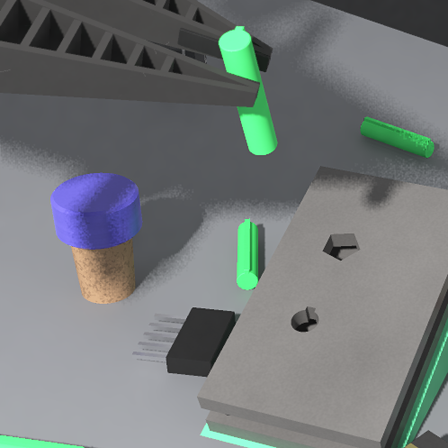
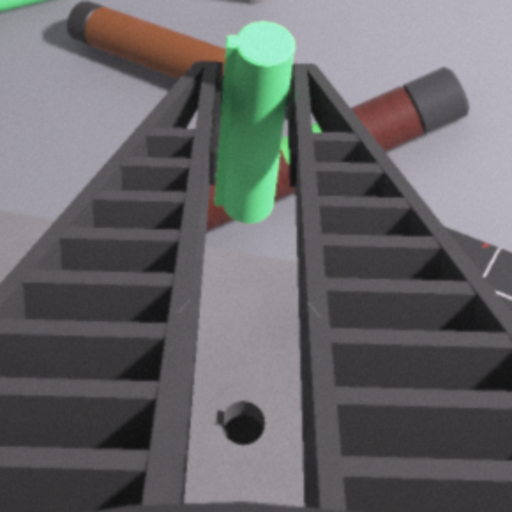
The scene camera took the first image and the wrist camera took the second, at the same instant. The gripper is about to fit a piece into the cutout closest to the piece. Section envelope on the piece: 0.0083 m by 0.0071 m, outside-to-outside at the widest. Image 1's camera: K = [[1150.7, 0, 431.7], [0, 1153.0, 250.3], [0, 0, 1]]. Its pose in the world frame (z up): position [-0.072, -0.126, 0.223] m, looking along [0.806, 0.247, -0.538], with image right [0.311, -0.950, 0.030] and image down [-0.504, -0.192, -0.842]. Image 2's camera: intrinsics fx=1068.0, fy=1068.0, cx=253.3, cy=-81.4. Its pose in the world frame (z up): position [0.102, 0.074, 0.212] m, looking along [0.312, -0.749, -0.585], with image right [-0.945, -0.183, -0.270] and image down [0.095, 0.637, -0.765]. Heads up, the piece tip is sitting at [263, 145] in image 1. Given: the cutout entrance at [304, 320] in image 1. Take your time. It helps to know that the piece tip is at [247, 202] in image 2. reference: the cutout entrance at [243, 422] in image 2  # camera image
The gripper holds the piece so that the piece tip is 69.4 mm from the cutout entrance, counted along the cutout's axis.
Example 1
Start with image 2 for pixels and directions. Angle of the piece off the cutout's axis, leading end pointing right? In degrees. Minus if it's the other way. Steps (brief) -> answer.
Leading end at [247, 202]
30 mm back along its center line: [263, 61]
If it were straight, that would be at [251, 59]
The difference has a component of 12.2 px right
At about 8.1 px/mm, that's 12.2 / 8.1 = 1.5 mm
Its rear end leans asin(1.5 / 30) = 3° that way, so its leading end points left
Answer: -3
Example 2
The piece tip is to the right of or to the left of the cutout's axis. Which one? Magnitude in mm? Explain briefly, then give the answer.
Leading end at [247, 202], cutout at [243, 422]
Gap along the axis ≈ 69.4 mm
Pushed straight in, it lands at [243, 423]
Its miss has a component of 0.2 px left
Scale that way ≈ 5.43 px/mm
Offset = 0.2 / 5.43 = 0.0 mm
Answer: 0.0 mm
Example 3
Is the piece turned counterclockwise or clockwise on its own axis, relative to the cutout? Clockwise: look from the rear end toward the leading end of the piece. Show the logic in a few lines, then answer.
Across its leading end, its midline runs from [218, 200] to [276, 204]
Matched to the cutout, that would run from [219, 196] to [276, 208]
So it's rolled about 9° counterclockwise
Answer: counterclockwise
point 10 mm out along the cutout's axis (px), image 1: [299, 299]
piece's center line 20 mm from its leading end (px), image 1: [246, 84]
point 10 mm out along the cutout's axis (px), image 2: [243, 397]
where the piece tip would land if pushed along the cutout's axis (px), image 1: [304, 320]
